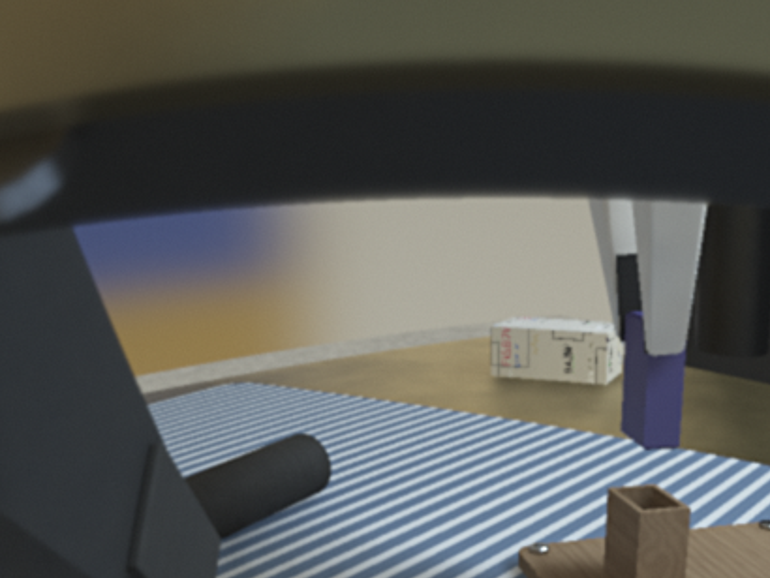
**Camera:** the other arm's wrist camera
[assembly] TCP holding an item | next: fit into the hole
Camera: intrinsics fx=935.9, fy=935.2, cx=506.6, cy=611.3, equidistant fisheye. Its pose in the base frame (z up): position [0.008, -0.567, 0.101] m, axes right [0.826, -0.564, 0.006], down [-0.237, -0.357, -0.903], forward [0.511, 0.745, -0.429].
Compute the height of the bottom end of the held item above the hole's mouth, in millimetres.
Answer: 15 mm
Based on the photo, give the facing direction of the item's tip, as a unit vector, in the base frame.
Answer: [0.00, 0.01, -1.00]
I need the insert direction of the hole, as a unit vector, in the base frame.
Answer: [0.00, 0.00, -1.00]
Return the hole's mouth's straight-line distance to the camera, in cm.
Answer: 23.4 cm
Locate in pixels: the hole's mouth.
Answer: (648, 497)
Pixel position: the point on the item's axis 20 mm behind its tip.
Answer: (653, 360)
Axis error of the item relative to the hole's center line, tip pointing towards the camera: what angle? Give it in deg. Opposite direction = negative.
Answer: 0
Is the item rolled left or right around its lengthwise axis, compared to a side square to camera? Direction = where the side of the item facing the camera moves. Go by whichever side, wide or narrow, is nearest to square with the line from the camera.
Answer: right
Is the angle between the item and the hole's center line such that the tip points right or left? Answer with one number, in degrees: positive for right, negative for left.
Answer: 0
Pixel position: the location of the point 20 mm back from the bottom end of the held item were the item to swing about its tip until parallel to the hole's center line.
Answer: (653, 360)
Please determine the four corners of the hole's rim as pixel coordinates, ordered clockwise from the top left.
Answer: (614, 488), (652, 485), (683, 506), (643, 510)
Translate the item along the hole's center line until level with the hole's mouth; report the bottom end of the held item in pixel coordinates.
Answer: (645, 499)
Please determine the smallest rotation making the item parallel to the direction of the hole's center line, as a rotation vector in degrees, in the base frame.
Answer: [0, 0, 0]
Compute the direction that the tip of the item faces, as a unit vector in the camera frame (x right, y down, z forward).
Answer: [-0.01, 0.90, 0.43]
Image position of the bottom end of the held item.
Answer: (649, 441)
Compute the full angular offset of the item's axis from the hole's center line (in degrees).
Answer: 0°
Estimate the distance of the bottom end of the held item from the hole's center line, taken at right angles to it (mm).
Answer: 2 mm
